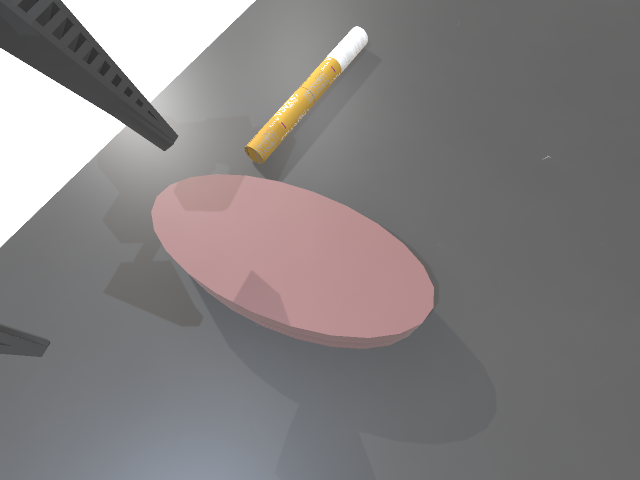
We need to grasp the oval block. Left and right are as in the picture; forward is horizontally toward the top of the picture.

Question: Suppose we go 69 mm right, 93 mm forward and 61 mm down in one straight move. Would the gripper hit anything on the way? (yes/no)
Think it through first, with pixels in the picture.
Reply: Path of the gripper's tip: (116, 233) to (298, 145)
Height above the table: 77 mm to 16 mm
After 83 mm, a finger hits the oval block at (208, 245).
Answer: yes
